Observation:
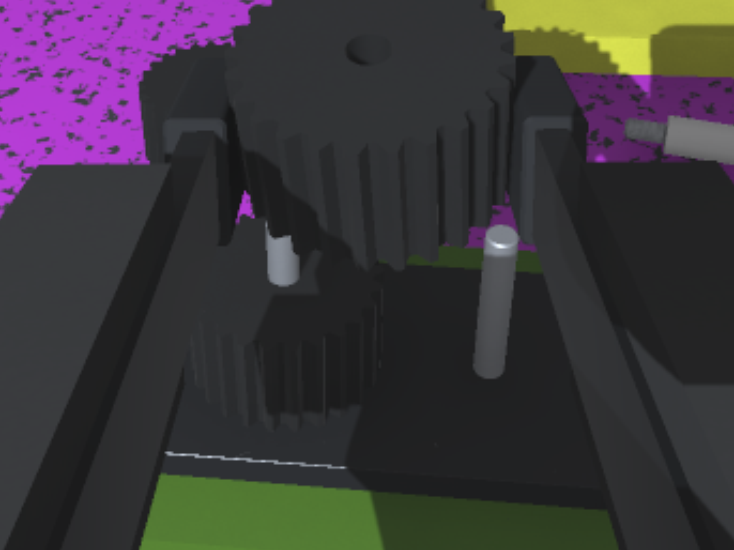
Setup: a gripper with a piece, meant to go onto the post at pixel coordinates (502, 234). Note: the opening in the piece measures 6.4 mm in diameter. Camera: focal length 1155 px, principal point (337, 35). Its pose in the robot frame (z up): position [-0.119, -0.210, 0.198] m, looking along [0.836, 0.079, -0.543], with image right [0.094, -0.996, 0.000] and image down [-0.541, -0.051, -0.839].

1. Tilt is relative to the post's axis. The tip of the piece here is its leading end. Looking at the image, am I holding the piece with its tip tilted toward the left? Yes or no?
No

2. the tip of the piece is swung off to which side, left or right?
right

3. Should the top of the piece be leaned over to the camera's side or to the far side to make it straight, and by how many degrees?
To the far side, 7.6 degrees.

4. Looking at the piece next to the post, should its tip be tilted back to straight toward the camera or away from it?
Its tip should be tilted back toward the camera.

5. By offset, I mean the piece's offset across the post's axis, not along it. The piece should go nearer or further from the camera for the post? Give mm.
Further, 30.7 mm.

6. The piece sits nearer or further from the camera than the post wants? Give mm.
Nearer, 30.7 mm.

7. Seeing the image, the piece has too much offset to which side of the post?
The left

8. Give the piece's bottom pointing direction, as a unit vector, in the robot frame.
[0.13, -0.06, -0.99]

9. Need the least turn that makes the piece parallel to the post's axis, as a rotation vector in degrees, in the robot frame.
[3, 7, 0]

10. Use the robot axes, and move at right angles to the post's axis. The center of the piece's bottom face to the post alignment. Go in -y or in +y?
-y
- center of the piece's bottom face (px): (377, 165)
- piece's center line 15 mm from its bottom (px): (371, 89)
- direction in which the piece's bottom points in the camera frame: [0.07, 0.76, 0.64]
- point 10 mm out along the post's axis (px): (506, 192)
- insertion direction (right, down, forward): [0.00, 0.84, 0.54]
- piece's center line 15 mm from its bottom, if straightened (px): (379, 80)
